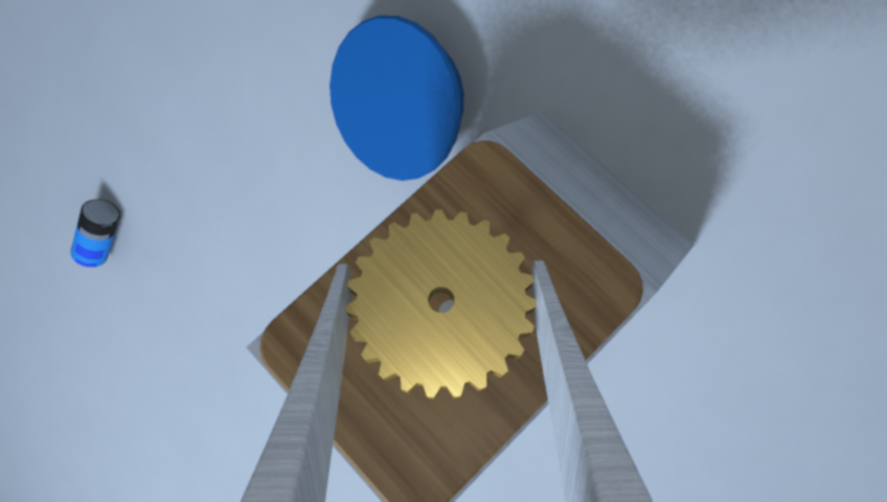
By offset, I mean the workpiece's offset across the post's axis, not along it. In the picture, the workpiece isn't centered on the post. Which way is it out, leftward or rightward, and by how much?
Leftward, 3 mm
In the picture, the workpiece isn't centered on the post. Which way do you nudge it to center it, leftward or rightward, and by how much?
Rightward, 3 mm
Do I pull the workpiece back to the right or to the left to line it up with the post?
right
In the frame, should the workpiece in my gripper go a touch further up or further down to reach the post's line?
down
